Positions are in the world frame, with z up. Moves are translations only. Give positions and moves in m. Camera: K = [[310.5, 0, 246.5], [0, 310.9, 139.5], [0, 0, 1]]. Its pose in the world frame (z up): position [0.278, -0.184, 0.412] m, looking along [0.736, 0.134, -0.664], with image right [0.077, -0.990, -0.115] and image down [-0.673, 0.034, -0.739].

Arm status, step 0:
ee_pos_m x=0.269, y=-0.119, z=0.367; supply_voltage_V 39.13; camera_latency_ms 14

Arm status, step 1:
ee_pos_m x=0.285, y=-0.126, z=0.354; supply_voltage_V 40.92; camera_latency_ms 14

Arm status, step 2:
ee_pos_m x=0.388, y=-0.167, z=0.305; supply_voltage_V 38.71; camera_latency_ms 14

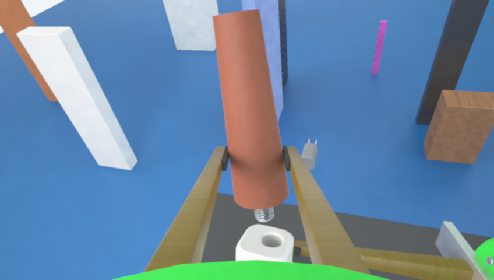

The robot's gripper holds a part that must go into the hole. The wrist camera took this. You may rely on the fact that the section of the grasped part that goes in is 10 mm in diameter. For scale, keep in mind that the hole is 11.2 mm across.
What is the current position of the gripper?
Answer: x=0.388, y=-0.167, z=0.305
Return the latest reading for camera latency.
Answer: 14 ms
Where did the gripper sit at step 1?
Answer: x=0.285, y=-0.126, z=0.354
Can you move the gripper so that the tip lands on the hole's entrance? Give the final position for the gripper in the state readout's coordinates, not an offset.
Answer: x=0.383, y=-0.170, z=0.292
